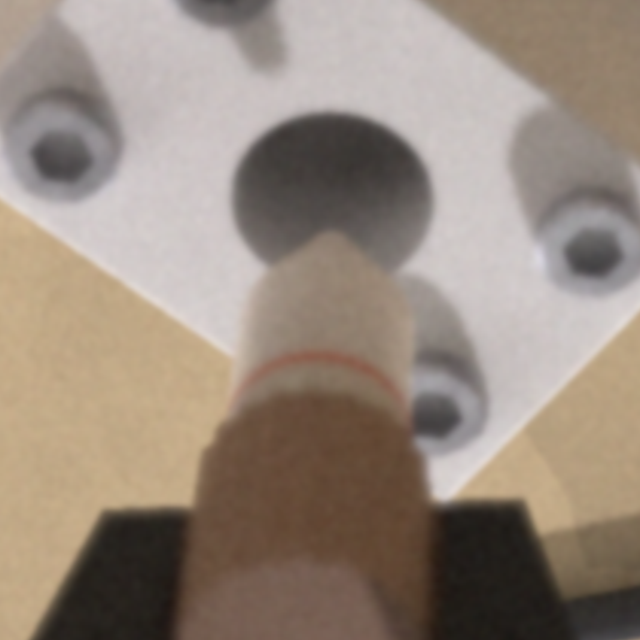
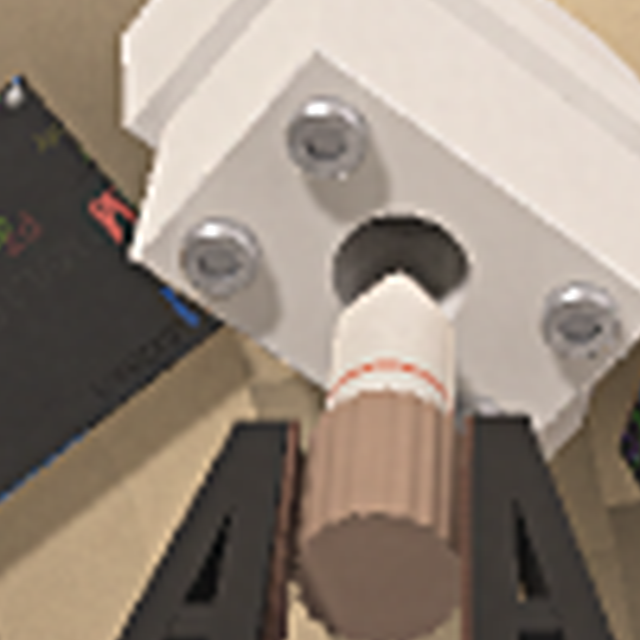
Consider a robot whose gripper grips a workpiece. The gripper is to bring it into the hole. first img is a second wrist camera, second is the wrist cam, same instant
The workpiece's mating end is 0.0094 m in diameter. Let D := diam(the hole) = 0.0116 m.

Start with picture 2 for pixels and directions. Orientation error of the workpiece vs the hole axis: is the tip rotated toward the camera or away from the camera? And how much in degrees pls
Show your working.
Tip at (398, 285)
30 mm back along its center line: (383, 505)
If it were straight, that would be at (384, 505)
The difference has a component of 0.4 px away from the camera
At about 11.46 px/mm, that's 0.4 / 11.46 = 0.0 mm
Its back end leans asin(0.0 / 30) = 0° that way
Answer: 0°
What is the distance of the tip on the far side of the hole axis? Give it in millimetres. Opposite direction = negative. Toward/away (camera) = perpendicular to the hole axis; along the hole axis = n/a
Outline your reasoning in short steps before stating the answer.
Picture 2: tip at (398, 285), hole at (400, 275)
Picture 1: tip at (331, 250), hole at (332, 201)
Let g be the gap along the axis, d the offset away from picture 2's camera, and s the offset to the right in picture 2
s ≈ -0.1 mm
In picture 2 it looks 0.9 mm out along the axis: 0.51 g + 0.86 d = 0.9
In picture 1 it looks 2.7 mm out along the axis: 0.48 g - 0.88 d + 0.01 s = 2.7
Solving: g = 3.6 mm, d = -1.1 mm
Answer: -1.1
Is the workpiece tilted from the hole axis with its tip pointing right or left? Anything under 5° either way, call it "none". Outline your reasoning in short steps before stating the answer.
Tip at (398, 285)
30 mm back along its center line: (383, 505)
If it were straight, that would be at (384, 505)
The difference has a component of 0.4 px left
At about 14.24 px/mm, that's 0.4 / 14.24 = 0.0 mm
Its back end leans asin(0.0 / 30) = 0° that way
Answer: none
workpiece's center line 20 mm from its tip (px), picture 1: (317, 443)
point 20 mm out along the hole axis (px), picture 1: (318, 387)
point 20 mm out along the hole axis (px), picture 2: (391, 410)
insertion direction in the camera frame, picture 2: [-0.04, -0.52, 0.85]
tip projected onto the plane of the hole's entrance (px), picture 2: (399, 263)
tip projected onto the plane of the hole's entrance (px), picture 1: (333, 219)
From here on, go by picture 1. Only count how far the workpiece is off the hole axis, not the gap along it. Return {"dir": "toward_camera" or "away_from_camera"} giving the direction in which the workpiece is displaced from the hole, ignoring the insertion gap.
{"dir": "away_from_camera"}
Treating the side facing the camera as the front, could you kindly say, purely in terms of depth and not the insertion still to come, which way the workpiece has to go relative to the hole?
Toward the front
